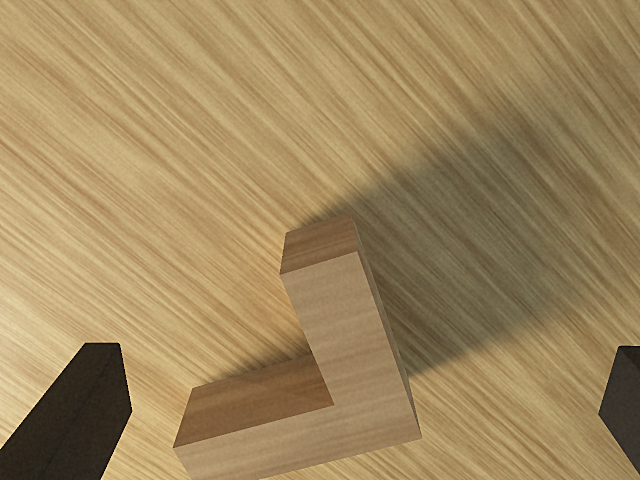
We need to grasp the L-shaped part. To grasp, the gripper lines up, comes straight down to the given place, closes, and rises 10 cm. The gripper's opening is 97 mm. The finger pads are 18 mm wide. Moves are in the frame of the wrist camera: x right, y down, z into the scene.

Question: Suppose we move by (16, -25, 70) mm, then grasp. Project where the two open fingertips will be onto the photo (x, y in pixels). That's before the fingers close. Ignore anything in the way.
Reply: (251, 249) and (538, 251)

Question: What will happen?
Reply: It's held firmly, and lifts cleanly.
